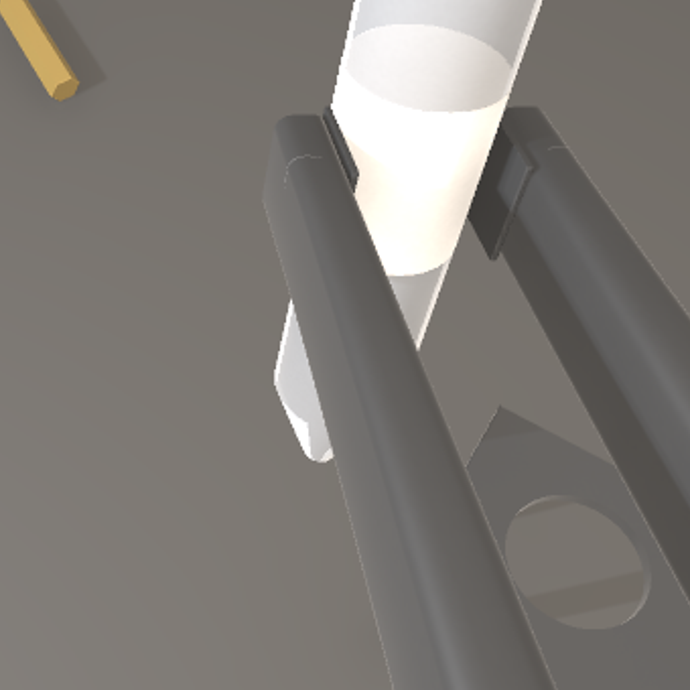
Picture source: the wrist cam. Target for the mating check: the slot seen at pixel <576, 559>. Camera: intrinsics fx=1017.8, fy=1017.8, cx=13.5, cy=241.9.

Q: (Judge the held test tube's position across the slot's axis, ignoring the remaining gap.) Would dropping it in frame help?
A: Yes
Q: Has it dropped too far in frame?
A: No
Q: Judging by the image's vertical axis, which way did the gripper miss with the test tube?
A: Up
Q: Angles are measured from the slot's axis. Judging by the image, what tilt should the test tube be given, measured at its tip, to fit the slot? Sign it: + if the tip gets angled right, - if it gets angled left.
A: 7°
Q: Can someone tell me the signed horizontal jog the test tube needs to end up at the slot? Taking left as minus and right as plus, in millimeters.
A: +39.9 mm
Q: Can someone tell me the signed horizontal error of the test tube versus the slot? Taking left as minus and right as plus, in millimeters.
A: -39.9 mm
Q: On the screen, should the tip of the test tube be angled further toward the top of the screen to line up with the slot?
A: Yes
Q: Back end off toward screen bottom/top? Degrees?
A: Toward screen top, 16°
